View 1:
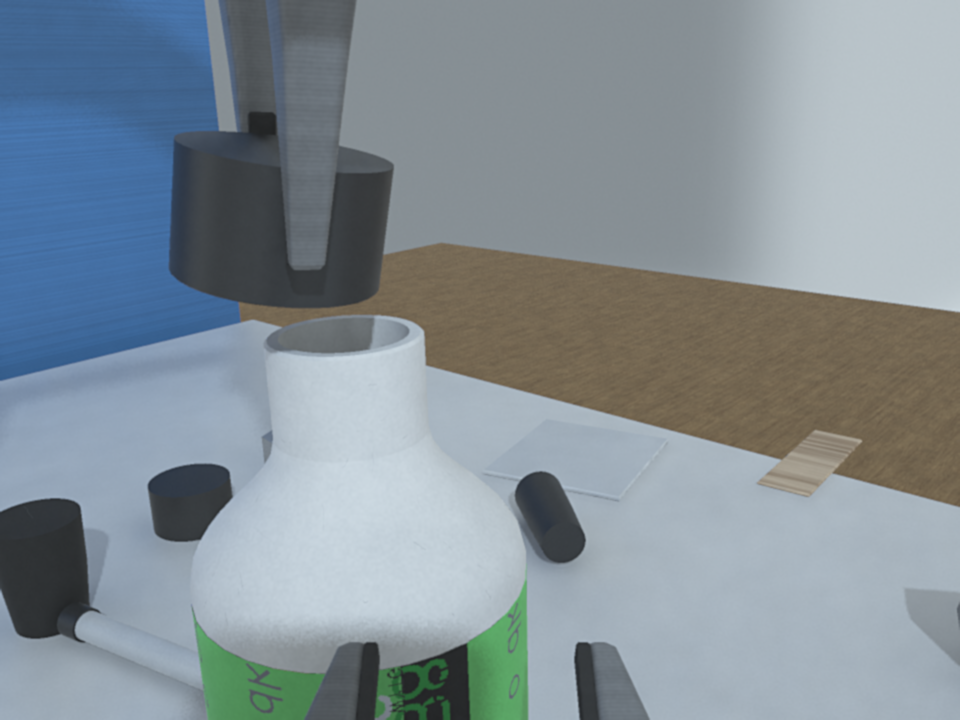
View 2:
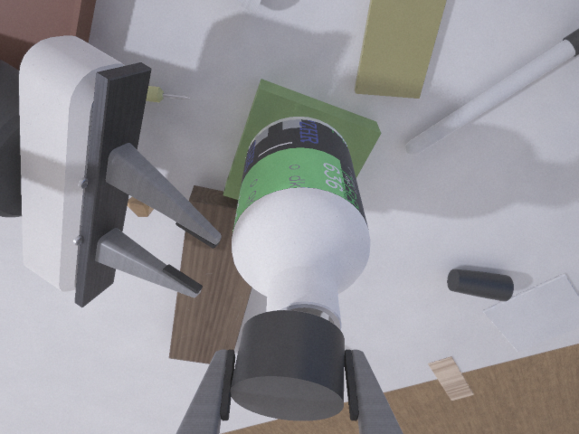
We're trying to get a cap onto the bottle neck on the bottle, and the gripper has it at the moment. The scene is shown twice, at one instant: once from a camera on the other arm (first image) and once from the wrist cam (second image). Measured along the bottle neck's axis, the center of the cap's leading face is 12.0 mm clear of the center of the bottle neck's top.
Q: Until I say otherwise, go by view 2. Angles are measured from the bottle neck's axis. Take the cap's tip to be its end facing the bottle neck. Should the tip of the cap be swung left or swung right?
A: It should be swung left.

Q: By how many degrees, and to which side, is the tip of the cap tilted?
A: 6.2° to the right

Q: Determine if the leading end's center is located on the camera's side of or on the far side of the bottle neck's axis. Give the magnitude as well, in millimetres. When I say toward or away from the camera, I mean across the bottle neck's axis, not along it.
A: 11.1 mm to the camera's side

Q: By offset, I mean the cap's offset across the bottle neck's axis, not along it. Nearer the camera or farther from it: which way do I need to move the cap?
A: Farther from it.

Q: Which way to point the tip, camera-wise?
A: Away from the camera.

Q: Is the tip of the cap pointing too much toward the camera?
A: Yes

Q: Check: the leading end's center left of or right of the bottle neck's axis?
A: left

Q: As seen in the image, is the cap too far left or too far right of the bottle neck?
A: Too far left
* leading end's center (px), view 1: (276,276)
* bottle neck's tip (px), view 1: (344,334)
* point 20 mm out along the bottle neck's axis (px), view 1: (335,217)
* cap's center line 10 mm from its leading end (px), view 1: (281,214)
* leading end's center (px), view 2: (293,337)
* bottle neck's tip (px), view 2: (303,328)
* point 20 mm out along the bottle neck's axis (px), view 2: (305,379)
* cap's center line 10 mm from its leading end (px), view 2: (290,367)
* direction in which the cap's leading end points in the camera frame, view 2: [0.10, -0.72, 0.69]
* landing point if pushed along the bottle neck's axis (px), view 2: (292,308)
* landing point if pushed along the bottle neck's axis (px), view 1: (283,348)

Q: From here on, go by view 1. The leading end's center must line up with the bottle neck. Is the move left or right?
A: right
